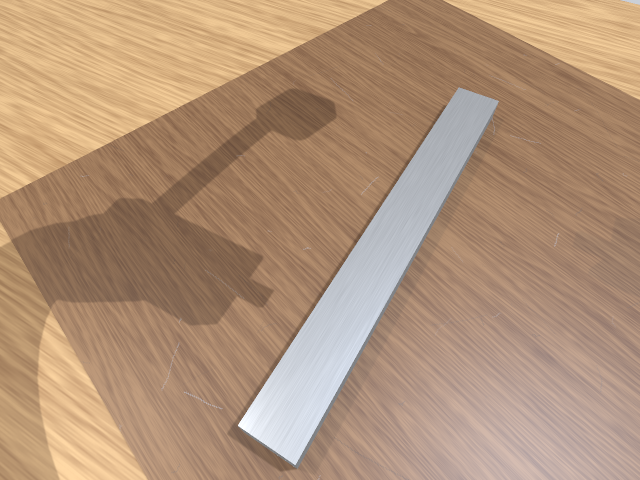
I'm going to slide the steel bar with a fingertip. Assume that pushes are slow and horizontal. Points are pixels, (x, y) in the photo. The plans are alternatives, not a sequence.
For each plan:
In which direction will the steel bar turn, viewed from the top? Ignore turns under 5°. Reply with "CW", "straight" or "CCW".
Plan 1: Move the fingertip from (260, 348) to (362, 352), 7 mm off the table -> CCW
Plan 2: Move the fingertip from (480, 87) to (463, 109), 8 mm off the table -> straight
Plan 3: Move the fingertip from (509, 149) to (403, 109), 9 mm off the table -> CCW
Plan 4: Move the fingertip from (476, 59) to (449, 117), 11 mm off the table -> straight
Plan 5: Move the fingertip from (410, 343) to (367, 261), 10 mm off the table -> CW
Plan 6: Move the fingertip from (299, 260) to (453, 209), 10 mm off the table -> straight
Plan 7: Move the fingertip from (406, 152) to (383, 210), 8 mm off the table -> straight
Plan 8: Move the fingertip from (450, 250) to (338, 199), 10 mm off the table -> CCW
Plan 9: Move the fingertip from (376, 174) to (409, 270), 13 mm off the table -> straight
